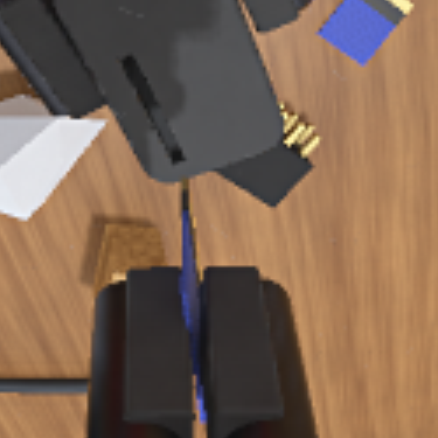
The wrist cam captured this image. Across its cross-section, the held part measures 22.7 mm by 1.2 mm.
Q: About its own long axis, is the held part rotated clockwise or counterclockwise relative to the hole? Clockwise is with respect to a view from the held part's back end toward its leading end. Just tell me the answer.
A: Clockwise

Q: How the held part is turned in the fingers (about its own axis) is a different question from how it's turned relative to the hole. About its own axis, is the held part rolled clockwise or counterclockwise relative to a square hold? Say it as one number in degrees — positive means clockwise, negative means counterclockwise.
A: -8

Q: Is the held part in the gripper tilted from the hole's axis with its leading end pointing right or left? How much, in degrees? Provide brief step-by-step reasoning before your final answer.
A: Leading end at [193, 239]
20 mm back along its center line: [193, 318]
If it were straight, that would be at [203, 331]
The difference has a component of 8.6 px left
At about 7.19 px/mm, that's 8.6 / 7.19 = 1.2 mm
Its back end leans asin(1.2 / 20) = 3° that way, so its leading end points right
Final answer: Right, 3 deg

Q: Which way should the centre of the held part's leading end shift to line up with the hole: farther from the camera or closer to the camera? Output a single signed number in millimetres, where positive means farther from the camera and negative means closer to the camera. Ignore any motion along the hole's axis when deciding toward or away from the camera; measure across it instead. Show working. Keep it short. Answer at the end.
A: Leading end at [193, 239], hole at [153, 111]
Gap along the axis ≈ 25.7 mm
Pushed straight in, it lands at [182, 149]
Its miss has a component of 40.3 px farther from the camera
Scale that way ≈ 4.65 px/mm
Offset = 40.3 / 4.65 = 8.7 mm
Final answer: -8.7

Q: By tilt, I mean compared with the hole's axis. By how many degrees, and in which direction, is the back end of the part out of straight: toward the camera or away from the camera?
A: 7°, toward the camera

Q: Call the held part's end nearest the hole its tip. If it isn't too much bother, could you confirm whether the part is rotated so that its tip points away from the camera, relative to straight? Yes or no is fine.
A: Yes
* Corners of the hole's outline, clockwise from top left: [118, 59], [132, 54], [185, 159], [172, 164]
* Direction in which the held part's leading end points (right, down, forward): [0.05, -0.59, 0.81]
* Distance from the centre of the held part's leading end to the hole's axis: 9.7 mm
